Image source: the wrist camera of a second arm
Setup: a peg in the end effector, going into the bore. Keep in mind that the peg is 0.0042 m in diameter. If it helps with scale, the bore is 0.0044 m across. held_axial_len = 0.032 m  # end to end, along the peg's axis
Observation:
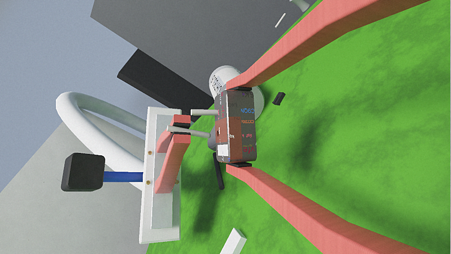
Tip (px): [210, 136]
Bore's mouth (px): [217, 133]
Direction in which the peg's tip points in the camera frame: [0.90, 0.18, 0.40]
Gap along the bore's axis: 4.2 mm
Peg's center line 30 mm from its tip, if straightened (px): [168, 137]
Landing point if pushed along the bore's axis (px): [216, 135]
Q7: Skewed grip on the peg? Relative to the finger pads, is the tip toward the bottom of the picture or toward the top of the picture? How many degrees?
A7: Down, 5°
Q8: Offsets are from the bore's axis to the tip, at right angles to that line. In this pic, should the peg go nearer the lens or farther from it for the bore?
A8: Nearer
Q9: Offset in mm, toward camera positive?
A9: -4.0 mm
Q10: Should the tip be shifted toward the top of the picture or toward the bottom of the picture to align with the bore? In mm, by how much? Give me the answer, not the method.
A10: Up, 1.7 mm
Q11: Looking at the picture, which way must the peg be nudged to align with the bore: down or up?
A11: Up
